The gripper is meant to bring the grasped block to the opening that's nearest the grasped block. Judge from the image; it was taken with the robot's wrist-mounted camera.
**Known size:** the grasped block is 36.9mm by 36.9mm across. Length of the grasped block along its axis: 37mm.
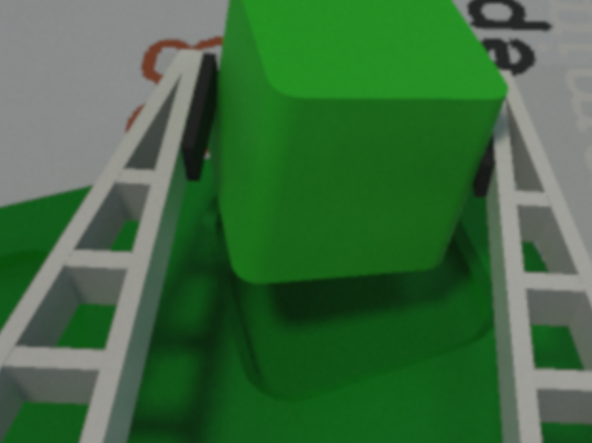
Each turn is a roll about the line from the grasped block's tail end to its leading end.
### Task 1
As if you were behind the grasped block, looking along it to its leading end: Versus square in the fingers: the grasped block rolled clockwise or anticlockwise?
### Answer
anticlockwise

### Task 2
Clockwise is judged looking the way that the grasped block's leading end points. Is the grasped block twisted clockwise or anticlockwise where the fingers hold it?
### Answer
anticlockwise
